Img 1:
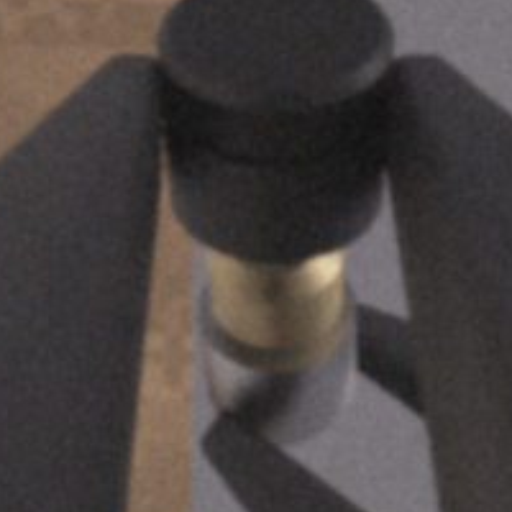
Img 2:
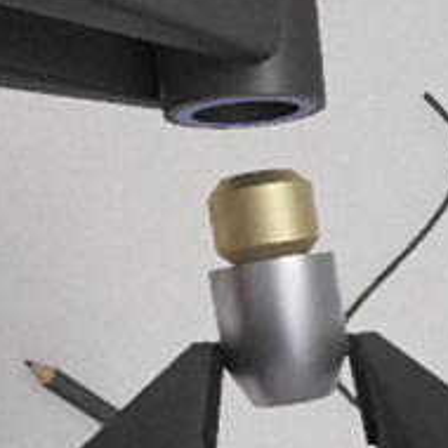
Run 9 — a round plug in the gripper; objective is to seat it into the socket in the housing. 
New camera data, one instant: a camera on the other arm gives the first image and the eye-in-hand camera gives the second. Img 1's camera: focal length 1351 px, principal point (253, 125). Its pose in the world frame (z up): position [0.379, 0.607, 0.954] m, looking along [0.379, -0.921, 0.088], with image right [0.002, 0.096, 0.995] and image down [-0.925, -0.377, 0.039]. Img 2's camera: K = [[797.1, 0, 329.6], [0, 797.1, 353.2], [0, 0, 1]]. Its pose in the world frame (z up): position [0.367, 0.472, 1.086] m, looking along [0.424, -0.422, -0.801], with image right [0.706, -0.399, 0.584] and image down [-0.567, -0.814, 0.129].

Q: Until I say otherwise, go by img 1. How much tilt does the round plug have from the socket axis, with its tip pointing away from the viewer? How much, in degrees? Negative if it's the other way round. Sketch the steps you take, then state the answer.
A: Tip at (273, 237)
30 mm back along its center line: (280, 377)
If it were straight, that would be at (274, 387)
The difference has a component of 9.5 px away from the viewer
At about 5.66 px/mm, that's 9.5 / 5.66 = 1.7 mm
Its back end leans asin(1.7 / 30) = 3° that way, so its tip points toward the viewer
Final answer: -3
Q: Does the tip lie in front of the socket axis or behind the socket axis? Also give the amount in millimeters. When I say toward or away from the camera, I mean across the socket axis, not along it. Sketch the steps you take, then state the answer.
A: Img 1: tip at (273, 237), socket at (276, 185)
Img 2: tip at (256, 175), socket at (245, 112)
Let g be the gap along the axis, d the offset away from img 1's camera, and s the offset to the right in img 1
s ≈ -0.4 mm
In img 1 it looks 6.5 mm out along the axis: 0.73 g - 0.69 d = 6.5
In img 2 it looks 9.9 mm out along the axis: 0.98 g + 0.09 d - 0.17 s = 9.9
Solving: g = 9.9 mm, d = 1.1 mm
Final answer: 1.1 mm behind
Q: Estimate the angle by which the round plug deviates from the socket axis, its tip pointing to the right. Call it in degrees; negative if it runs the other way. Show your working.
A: Tip at (273, 237)
30 mm back along its center line: (280, 377)
If it were straight, that would be at (274, 387)
The difference has a component of 6.6 px to the right
At about 7.1 px/mm, that's 6.6 / 7.1 = 0.9 mm
Its back end leans asin(0.9 / 30) = 2° that way, so its tip points to the left
Final answer: -2
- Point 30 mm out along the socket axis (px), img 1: (276, 347)
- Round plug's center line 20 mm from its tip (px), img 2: (277, 297)
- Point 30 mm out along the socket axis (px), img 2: (264, 299)
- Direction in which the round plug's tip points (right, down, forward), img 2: [-0.16, -0.98, -0.10]
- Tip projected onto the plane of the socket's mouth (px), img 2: (250, 113)
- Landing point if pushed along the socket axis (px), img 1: (272, 179)
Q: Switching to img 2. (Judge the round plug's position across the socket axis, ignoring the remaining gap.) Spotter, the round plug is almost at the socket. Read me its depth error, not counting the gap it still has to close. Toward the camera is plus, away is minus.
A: -0.8 mm
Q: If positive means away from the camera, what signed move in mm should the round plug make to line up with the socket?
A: -0.8 mm
